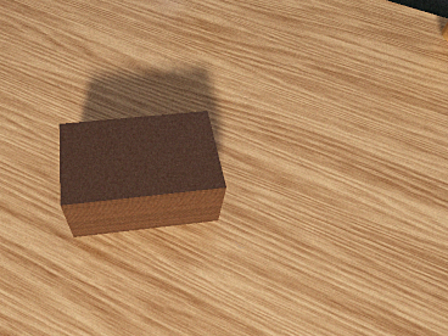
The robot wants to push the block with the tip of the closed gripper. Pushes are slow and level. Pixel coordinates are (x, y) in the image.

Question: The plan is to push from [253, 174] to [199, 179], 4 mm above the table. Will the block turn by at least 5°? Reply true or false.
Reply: false
